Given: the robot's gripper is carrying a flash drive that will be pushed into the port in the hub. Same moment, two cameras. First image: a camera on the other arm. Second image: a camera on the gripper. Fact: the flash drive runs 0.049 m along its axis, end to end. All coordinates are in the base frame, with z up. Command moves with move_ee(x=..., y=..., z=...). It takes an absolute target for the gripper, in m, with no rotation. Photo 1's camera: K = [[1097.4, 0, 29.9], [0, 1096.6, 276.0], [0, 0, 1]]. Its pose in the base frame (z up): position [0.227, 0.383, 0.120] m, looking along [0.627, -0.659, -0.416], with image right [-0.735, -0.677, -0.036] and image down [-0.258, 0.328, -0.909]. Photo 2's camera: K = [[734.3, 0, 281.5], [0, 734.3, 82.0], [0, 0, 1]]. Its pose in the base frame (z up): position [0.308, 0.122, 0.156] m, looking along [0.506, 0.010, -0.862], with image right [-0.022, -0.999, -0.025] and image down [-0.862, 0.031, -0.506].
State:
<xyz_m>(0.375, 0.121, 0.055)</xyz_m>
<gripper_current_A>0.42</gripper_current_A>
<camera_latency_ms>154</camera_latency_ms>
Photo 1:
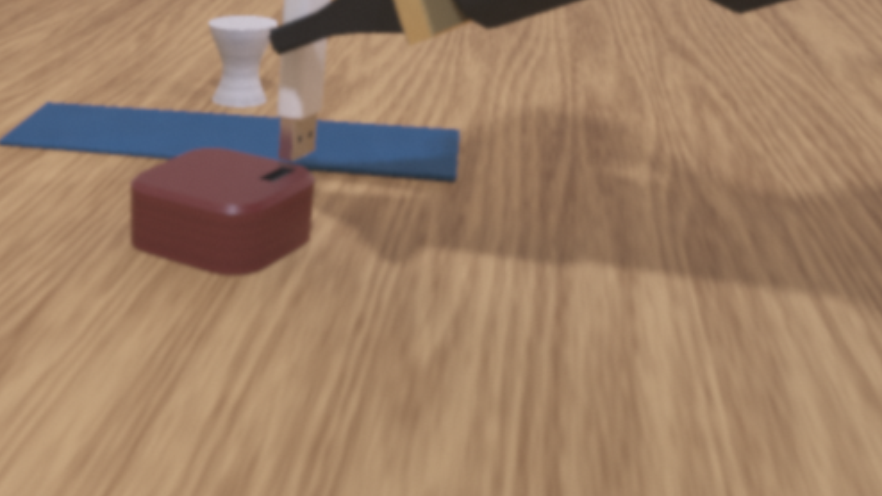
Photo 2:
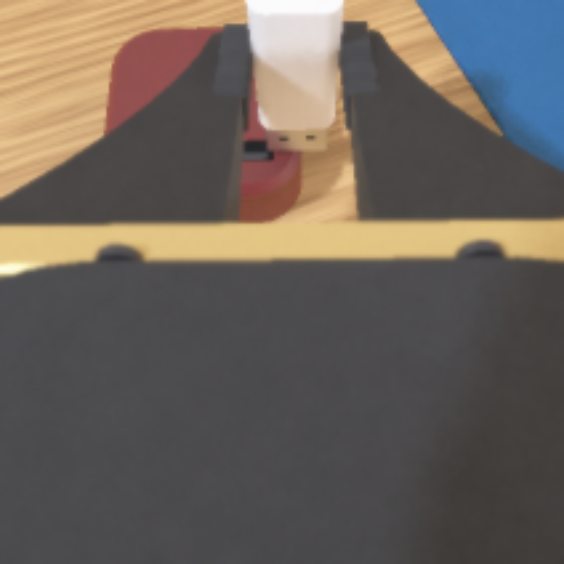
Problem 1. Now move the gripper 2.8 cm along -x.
move_ee(x=0.347, y=0.121, z=0.055)
